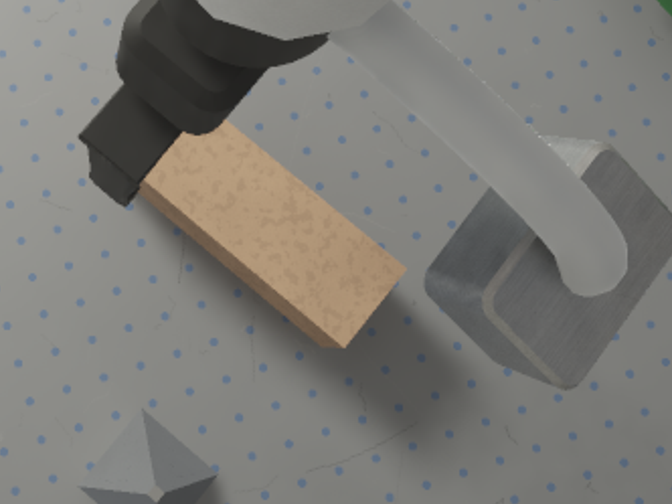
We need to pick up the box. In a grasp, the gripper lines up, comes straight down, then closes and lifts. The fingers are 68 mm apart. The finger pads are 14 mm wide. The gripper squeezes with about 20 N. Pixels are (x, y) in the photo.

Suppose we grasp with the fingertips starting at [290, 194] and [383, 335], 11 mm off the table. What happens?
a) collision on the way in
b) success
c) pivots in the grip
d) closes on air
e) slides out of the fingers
a
